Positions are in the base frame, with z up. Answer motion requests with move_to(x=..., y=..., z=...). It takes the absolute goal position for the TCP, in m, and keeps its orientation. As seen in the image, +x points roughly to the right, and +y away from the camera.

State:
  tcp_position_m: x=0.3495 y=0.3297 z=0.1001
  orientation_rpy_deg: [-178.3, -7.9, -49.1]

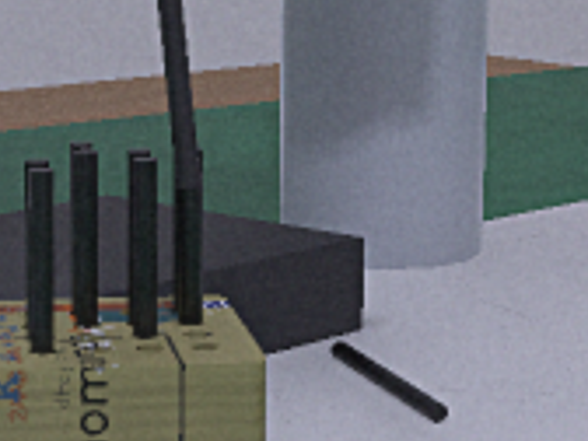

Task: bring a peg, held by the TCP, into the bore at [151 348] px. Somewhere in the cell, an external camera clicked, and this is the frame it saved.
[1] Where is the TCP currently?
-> x=0.3495 y=0.3297 z=0.1001
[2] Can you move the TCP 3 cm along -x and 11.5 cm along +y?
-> move_to(x=0.3195, y=0.4447, z=0.1001)
